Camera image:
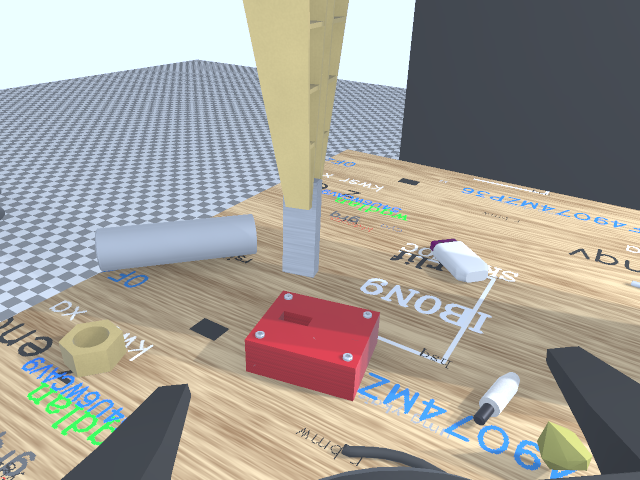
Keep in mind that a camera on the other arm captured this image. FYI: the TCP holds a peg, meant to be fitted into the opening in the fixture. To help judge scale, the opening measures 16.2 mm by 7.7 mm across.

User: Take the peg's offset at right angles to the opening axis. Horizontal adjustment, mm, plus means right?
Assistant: -2 mm
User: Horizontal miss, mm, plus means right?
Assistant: 2 mm
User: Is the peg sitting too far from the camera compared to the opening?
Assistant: No
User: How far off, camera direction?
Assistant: 2 mm too close to the camera.
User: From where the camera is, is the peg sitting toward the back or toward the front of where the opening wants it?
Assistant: front
